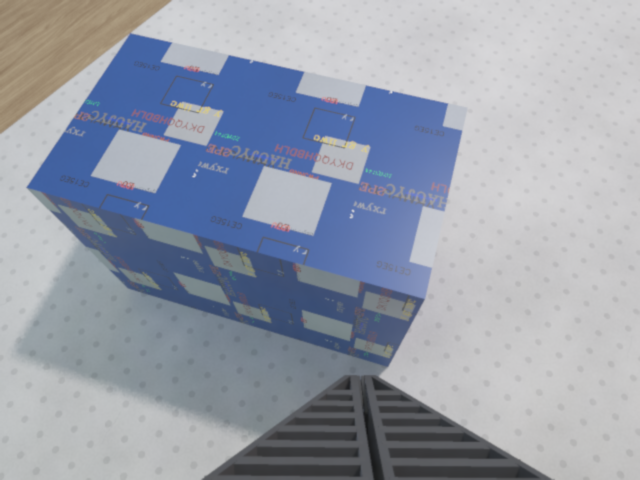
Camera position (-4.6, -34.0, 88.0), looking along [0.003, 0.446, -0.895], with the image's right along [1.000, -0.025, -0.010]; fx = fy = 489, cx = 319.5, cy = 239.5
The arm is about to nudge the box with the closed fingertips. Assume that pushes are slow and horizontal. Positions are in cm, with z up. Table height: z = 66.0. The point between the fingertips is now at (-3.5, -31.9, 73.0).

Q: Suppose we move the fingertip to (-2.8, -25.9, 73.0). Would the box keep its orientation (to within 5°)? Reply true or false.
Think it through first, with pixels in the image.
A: The push goes from (359, 400) to (370, 221).
In the image, it goes mostly up.
The center of mass is at (269, 213). Projected to the push's height, it's at (262, 179).
The push's line passes right of the center of mass.
Pushing up, right of the center of mass, turns it counterclockwise.
Answer: false

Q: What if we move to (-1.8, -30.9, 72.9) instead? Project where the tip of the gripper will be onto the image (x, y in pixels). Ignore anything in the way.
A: (414, 366)

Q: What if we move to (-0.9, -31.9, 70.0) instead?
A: (430, 411)

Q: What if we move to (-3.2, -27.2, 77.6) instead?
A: (371, 180)
